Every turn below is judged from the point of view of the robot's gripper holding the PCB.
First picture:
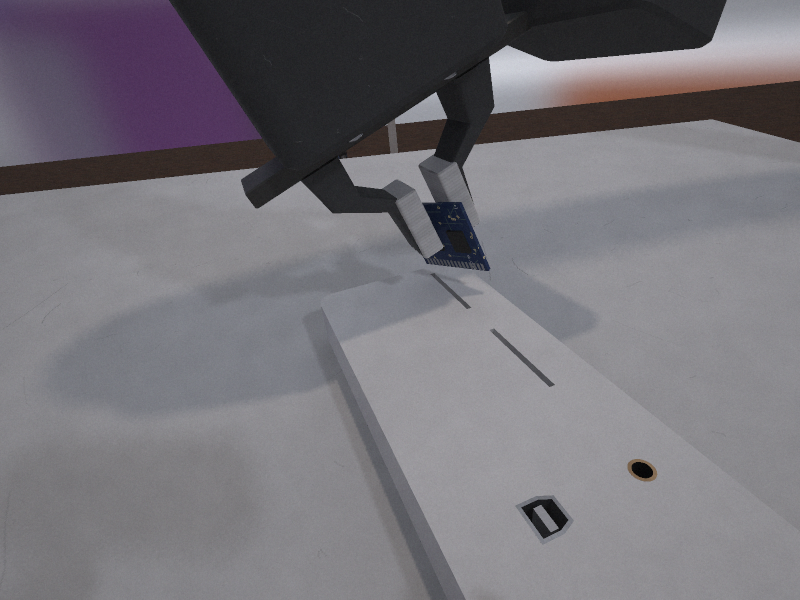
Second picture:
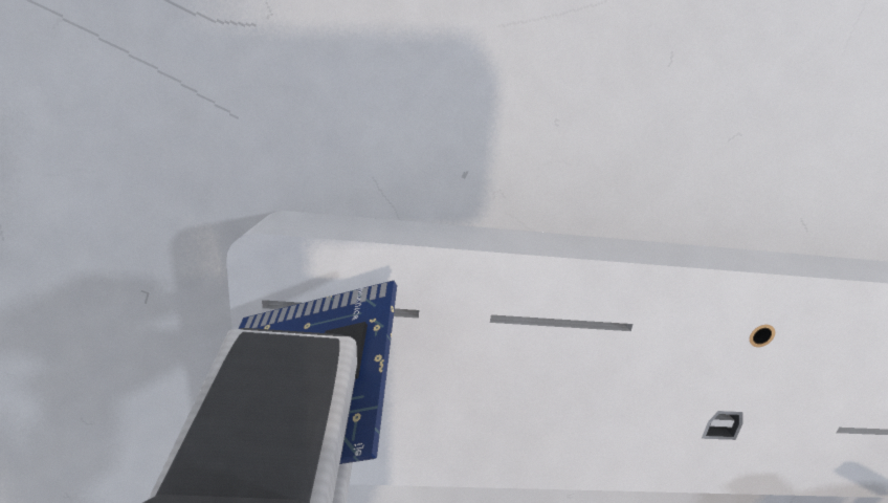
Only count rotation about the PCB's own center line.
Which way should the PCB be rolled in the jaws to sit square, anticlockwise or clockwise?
Clockwise
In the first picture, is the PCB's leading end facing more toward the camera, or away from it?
Away
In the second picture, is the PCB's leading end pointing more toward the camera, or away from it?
Away
